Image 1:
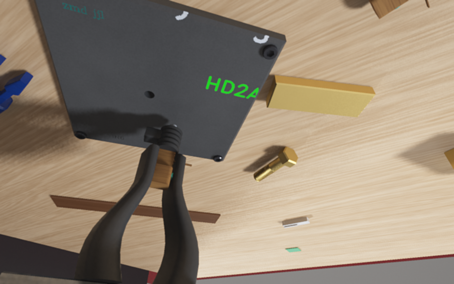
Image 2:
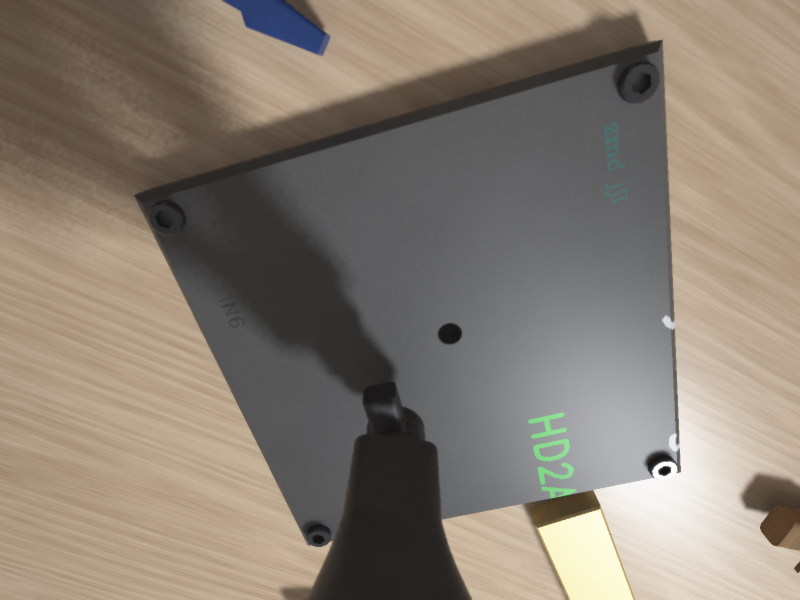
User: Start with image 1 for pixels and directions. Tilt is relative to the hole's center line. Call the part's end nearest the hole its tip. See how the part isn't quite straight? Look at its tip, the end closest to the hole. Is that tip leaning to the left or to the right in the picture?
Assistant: Right
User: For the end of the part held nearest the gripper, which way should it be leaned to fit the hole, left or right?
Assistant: right
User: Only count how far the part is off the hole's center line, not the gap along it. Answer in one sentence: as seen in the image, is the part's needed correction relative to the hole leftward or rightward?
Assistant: Its needed correction is leftward.
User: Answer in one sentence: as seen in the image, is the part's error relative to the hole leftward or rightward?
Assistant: Its error is rightward.
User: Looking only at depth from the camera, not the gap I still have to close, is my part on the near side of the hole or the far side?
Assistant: It's on the far side.
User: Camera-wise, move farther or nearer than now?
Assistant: Nearer
